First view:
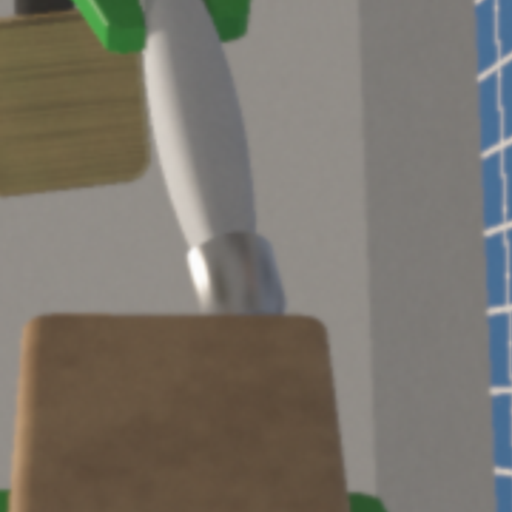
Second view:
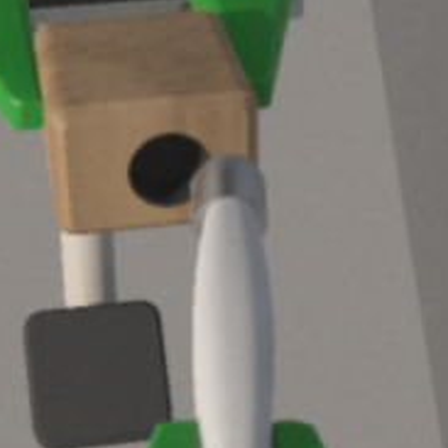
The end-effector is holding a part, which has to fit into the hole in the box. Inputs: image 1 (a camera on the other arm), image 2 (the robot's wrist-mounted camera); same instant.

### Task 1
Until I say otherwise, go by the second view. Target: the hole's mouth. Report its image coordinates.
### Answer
(170, 170)

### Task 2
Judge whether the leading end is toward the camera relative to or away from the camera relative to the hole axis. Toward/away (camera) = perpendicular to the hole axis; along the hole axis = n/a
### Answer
toward

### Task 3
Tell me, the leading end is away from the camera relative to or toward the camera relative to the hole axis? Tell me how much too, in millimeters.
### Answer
toward, 2.1 mm

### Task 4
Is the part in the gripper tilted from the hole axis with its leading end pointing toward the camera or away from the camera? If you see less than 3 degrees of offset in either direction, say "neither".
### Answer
toward

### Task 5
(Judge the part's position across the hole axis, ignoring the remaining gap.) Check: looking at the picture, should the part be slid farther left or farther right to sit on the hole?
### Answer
Farther left

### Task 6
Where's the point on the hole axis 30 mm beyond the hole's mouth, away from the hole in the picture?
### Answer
(207, 290)

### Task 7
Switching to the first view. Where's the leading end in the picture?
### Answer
(247, 329)

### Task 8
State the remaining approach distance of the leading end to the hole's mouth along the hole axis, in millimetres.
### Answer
9.7 mm

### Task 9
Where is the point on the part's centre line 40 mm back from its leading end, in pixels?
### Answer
(179, 50)

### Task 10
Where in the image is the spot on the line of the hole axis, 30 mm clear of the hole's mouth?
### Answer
(182, 176)

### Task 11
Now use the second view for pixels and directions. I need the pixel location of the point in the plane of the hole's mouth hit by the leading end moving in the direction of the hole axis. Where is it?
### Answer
(215, 140)

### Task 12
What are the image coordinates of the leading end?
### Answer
(228, 174)

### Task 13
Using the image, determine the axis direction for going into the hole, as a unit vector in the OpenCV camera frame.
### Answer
[-0.16, -0.52, 0.84]

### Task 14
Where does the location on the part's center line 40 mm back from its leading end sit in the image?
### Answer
(235, 416)

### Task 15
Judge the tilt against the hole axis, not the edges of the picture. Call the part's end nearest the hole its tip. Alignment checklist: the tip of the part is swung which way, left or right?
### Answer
right

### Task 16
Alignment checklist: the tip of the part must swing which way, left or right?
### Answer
left

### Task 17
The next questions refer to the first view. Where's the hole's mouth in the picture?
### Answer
(189, 371)

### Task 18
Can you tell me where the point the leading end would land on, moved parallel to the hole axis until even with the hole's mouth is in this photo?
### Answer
(252, 398)

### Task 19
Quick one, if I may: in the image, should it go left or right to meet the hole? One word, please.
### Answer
left
